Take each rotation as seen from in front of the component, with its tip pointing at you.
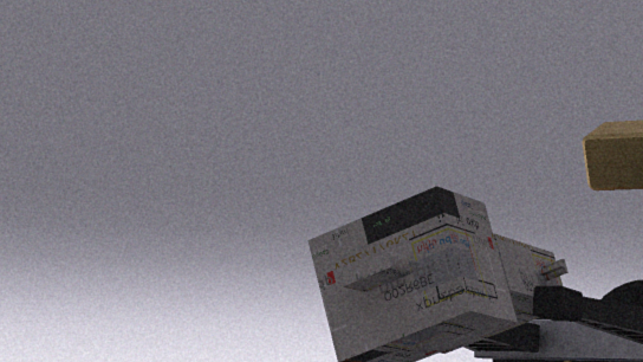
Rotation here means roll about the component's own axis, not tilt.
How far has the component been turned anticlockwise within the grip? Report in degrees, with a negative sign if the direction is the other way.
20.0
